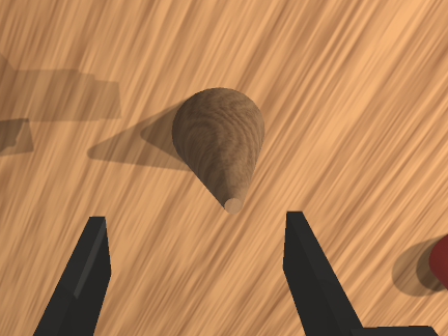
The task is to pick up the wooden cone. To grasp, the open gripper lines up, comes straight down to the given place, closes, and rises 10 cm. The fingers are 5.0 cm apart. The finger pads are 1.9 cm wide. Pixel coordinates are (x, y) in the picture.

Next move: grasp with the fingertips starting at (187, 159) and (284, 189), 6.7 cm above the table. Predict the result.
It's held firmly, and lifts cleanly.
